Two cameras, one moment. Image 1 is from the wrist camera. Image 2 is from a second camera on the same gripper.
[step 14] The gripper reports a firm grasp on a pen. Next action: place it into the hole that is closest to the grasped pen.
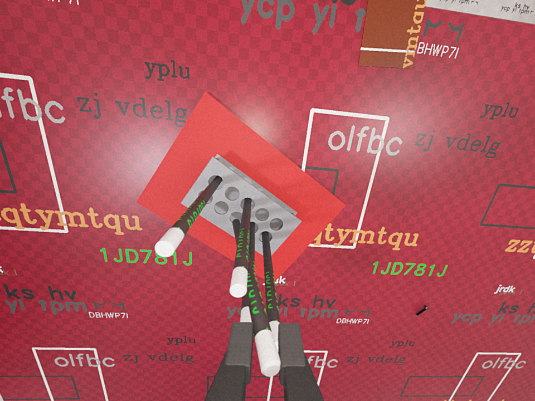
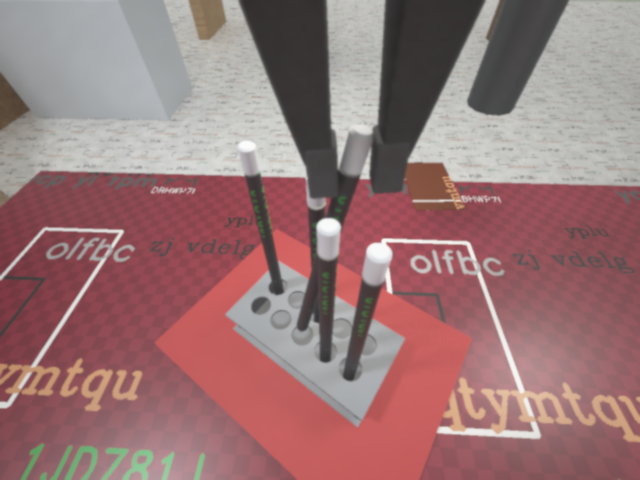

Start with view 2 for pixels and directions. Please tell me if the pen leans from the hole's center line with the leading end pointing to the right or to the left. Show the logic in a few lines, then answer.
Leading end at [300, 331]
50 mm back along its center line: [312, 292]
If it were straight, that would be at [294, 293]
The difference has a component of 17.6 px to the right
At about 1.91 px/mm, that's 17.6 / 1.91 = 9.2 mm
Its tail end leans asin(9.2 / 50) = 11° that way, so its leading end points to the left
=> left
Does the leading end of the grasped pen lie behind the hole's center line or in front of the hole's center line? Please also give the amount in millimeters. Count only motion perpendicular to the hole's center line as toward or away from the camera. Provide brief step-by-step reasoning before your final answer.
View 2: leading end at [300, 331], hole at [302, 334]
View 1: leading end at [235, 218], hole at [236, 218]
Let g be the gap along the axis, d the offset away from view 2's camera, and s the offset to the right in view 2
s ≈ -1.1 mm
In view 2 it looks 2.1 mm out along the axis: 0.38 g + 0.93 d + 0.01 s = 2.1
In view 1 it looks 1.0 mm out along the axis: 0.41 g - 0.85 d - 0.33 s = 1.0
Solving: g = 3.4 mm, d = 0.9 mm
=> behind, 0.9 mm
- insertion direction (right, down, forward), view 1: [-0.06, -0.32, 0.95]
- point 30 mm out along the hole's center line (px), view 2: [299, 314]
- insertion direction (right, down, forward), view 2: [0.01, 0.64, 0.77]
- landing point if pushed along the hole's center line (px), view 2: [300, 333]
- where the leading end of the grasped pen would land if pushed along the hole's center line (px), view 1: [235, 217]
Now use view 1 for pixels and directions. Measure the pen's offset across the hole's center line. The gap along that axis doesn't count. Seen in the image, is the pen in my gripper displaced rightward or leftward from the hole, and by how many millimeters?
Leftward, 1.3 mm
